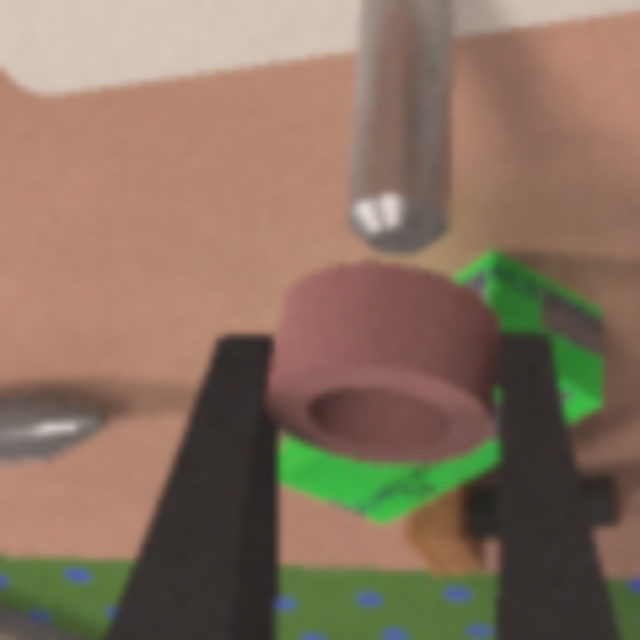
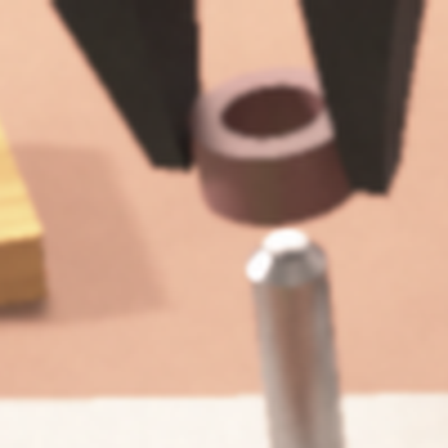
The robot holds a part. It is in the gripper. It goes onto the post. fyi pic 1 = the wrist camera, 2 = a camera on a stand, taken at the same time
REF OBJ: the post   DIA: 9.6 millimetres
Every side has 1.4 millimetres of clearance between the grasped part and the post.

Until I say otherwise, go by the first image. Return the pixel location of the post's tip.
(397, 242)
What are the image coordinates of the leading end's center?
(392, 319)
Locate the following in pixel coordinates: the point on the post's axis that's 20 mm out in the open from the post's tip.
(389, 444)
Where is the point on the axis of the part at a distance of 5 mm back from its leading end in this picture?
(385, 368)
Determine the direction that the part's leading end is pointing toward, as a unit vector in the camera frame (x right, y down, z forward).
[0.08, -0.87, 0.49]
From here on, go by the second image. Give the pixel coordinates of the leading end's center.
(282, 184)
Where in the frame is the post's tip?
(286, 247)
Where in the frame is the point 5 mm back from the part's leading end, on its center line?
(277, 147)
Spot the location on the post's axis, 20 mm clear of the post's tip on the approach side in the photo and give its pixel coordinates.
(271, 111)
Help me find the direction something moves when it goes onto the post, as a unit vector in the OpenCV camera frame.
[0.04, 0.69, 0.73]
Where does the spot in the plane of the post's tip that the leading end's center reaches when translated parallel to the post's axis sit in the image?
(289, 241)
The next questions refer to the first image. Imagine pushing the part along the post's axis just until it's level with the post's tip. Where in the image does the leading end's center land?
(396, 235)
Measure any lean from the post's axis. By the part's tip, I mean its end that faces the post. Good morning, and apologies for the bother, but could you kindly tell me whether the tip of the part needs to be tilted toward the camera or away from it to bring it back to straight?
Toward
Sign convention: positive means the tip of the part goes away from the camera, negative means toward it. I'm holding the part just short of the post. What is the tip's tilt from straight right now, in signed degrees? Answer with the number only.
4
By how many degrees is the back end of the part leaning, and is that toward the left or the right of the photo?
5°, toward the left.
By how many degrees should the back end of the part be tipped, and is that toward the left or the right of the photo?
5°, toward the right.
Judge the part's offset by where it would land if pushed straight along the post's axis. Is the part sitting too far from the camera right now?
No
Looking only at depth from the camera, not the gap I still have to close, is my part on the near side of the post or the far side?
It's on the near side.
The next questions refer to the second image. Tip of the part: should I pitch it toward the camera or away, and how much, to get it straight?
Away, 6°
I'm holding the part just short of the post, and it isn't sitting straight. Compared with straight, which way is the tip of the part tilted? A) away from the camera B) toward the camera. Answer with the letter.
B
